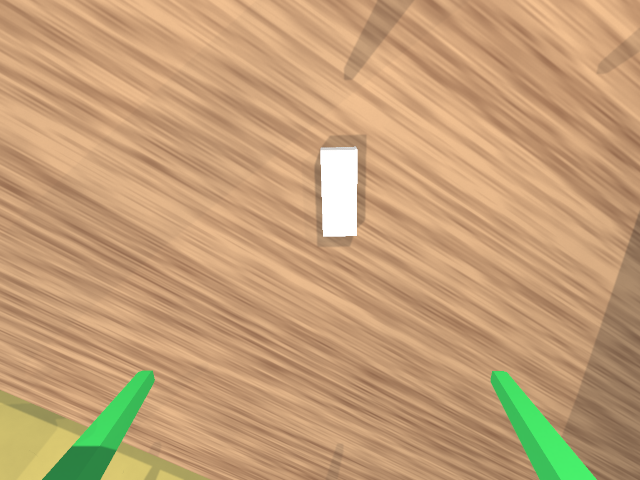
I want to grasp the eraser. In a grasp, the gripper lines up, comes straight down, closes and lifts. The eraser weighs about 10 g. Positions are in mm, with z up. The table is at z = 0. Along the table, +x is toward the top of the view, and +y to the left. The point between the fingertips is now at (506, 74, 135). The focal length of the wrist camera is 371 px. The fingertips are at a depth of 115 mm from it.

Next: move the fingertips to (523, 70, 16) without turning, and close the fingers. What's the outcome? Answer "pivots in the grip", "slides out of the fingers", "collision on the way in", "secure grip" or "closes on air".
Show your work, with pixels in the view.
Open fingertips: (245, 208) and (422, 205)
Their height above the table: 16 mm
Way in: clear.
Between the pads: nothing. They close 4 mm short of it.
Answer: closes on air

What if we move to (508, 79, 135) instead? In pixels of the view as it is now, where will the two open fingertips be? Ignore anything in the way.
(136, 370) and (475, 370)

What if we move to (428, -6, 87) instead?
(377, 429) and (586, 431)

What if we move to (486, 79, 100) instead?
(187, 351) and (436, 350)

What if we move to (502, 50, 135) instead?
(231, 385) and (569, 386)

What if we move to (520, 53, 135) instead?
(214, 339) and (572, 339)

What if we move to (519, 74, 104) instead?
(184, 289) and (463, 287)
